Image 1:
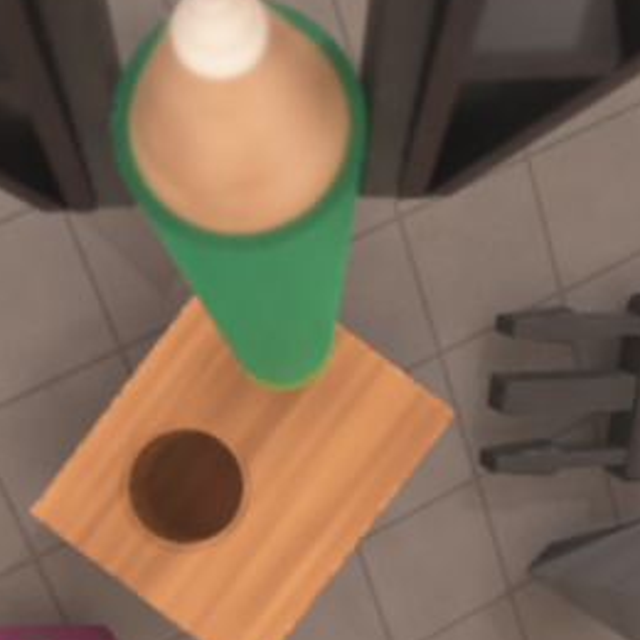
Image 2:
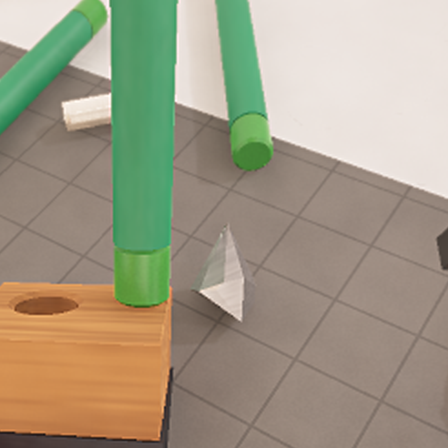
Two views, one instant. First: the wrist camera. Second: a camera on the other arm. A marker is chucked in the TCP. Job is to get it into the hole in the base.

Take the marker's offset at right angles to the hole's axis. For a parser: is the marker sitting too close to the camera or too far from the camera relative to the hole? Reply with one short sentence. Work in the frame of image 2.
It is too close to the camera.

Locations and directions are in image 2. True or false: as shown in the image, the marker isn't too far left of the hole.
True

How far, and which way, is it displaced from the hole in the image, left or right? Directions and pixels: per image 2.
23.5 mm right
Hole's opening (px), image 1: (185, 486)
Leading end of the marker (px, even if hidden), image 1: (282, 342)
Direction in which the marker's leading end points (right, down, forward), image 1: [0.01, 0.01, 1.00]
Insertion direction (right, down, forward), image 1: [0.02, 0.01, 1.00]
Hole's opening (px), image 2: (45, 302)
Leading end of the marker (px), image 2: (141, 299)
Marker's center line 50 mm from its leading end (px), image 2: (143, 66)
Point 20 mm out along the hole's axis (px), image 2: (39, 219)
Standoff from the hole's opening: 1.0 mm
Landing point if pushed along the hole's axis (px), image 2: (141, 303)
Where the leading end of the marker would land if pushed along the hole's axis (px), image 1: (282, 342)
